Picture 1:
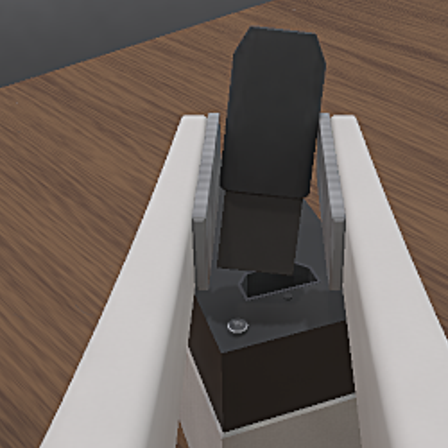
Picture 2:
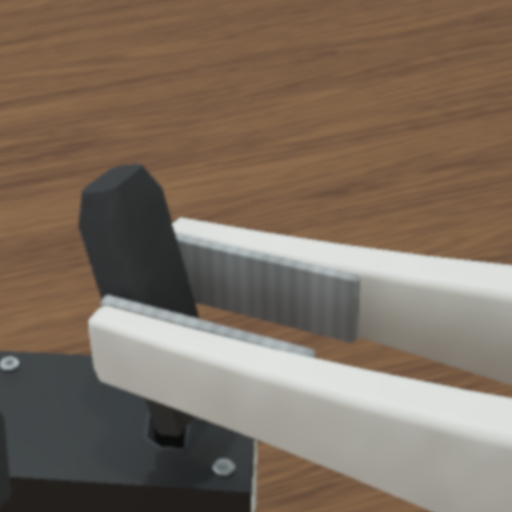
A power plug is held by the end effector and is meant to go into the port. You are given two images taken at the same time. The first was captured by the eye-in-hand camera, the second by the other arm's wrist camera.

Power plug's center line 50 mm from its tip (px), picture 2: (116, 190)
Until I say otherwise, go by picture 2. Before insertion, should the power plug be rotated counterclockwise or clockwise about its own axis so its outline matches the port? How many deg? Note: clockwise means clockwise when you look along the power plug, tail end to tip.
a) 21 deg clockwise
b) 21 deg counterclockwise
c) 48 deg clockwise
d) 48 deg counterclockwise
b
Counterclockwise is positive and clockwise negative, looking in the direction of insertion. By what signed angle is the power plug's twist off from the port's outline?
-21°
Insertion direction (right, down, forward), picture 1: [-0.01, 0.88, 0.47]
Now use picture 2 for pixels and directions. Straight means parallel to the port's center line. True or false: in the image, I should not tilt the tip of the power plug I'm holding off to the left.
False
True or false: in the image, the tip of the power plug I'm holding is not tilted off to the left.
True
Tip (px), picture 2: (182, 412)
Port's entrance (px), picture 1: (276, 278)
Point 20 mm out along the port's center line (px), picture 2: (165, 347)
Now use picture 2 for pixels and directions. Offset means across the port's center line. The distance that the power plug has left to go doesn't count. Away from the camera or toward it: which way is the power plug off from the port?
toward
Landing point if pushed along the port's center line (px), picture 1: (254, 296)
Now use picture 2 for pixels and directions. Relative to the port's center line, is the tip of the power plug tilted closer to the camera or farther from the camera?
Closer
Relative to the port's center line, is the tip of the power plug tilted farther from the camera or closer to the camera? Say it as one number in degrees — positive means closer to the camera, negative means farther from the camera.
14
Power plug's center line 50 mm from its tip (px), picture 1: (281, 42)
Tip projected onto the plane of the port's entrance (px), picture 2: (183, 442)
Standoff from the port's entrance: 9 mm
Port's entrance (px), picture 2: (168, 418)
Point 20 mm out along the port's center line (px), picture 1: (278, 208)
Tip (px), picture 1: (254, 266)
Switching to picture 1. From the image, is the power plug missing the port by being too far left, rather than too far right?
Yes
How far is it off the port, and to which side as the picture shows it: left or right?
5 mm to the left
